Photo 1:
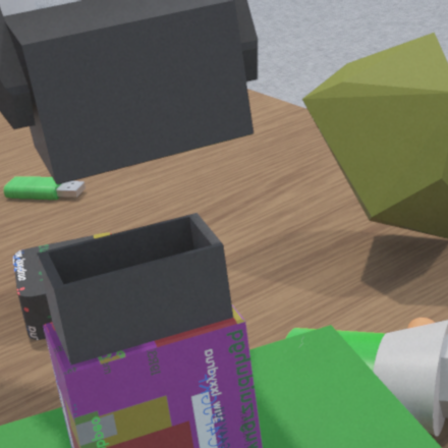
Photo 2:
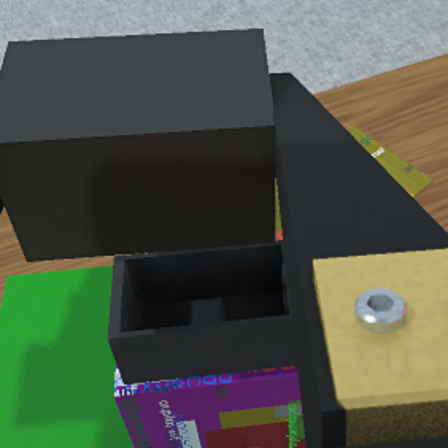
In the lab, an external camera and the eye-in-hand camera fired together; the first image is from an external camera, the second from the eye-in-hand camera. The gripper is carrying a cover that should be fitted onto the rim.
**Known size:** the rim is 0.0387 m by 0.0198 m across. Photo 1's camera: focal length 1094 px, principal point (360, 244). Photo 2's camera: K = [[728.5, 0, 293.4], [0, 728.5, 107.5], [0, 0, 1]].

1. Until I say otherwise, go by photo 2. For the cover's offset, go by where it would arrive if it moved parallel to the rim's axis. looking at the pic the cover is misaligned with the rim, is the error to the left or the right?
to the left
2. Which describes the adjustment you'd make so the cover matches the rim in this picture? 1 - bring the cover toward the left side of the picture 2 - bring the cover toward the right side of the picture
2
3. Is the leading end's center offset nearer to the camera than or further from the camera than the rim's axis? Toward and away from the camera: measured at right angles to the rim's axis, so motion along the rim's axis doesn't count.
further
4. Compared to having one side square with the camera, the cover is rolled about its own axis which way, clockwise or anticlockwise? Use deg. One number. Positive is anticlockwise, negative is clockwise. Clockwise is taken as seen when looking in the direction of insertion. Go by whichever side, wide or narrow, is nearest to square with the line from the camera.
-9
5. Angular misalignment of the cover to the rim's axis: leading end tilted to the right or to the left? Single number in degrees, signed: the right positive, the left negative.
-2
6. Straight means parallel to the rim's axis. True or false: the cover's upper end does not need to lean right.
true
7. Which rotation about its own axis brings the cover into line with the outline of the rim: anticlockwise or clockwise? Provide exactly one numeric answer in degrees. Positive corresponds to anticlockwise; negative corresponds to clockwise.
0
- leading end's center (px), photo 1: (143, 141)
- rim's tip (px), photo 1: (129, 248)
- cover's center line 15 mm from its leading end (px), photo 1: (130, 76)
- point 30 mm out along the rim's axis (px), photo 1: (107, 126)
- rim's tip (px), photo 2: (204, 286)
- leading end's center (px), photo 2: (155, 200)
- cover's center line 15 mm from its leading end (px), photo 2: (145, 144)
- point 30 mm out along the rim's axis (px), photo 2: (188, 194)
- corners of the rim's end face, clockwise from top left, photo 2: (113, 256), (290, 239), (301, 318), (107, 339)
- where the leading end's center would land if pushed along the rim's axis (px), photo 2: (172, 278)
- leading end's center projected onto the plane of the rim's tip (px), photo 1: (161, 246)
